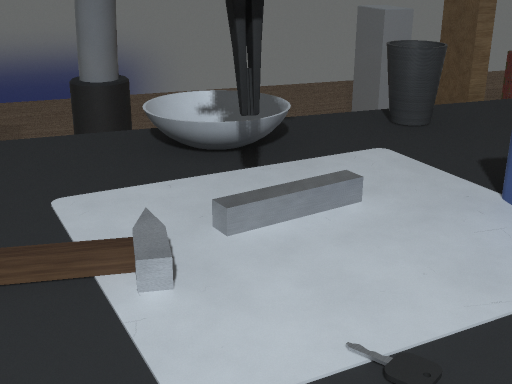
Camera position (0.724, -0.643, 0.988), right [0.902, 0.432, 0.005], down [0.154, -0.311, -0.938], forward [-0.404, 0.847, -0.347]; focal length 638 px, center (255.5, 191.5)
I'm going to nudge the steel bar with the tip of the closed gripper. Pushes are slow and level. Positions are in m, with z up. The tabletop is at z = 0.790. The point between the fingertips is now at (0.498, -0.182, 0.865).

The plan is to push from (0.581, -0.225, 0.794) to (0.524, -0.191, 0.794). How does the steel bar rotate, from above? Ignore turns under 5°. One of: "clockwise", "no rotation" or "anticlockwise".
clockwise
